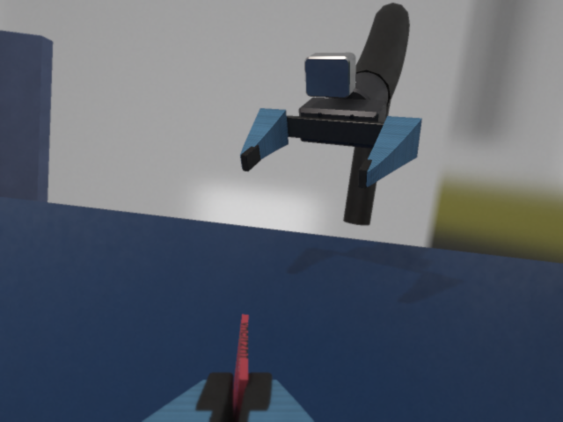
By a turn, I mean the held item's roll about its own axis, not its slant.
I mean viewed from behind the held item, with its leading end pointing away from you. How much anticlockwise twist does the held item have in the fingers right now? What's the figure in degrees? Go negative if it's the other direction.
-7

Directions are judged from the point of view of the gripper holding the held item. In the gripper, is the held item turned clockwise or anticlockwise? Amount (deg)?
Clockwise, 7°
